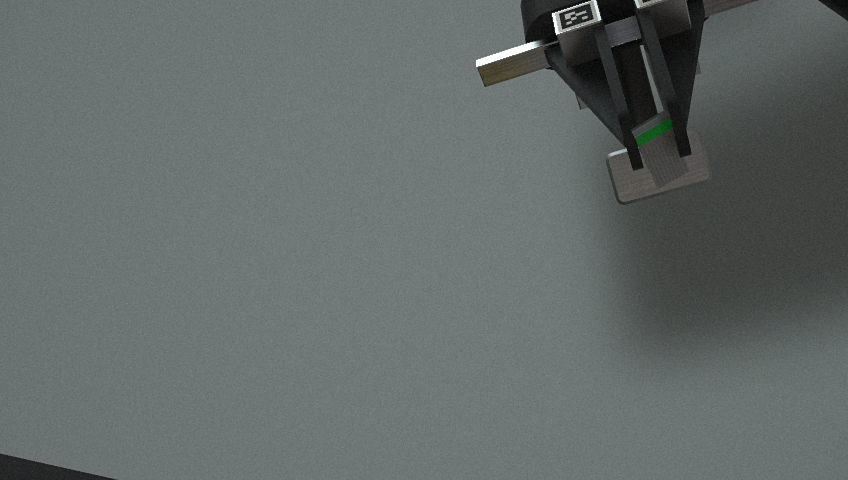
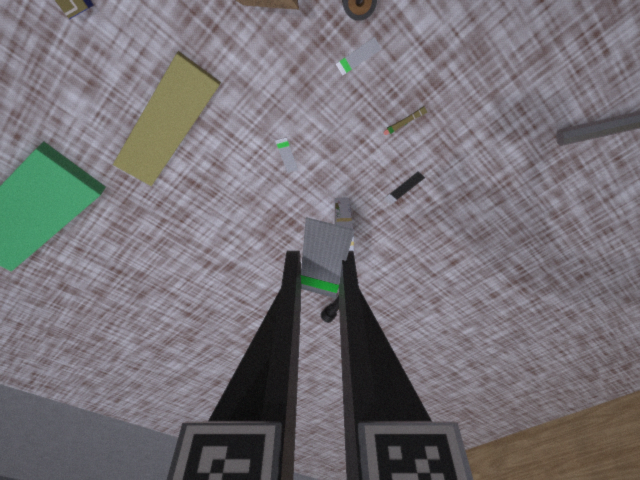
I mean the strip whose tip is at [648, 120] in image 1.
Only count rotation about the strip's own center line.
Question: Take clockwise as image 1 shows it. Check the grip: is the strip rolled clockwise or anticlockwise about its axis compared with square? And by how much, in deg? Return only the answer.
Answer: 14° anticlockwise
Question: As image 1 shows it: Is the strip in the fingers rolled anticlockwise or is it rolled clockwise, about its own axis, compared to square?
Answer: anticlockwise
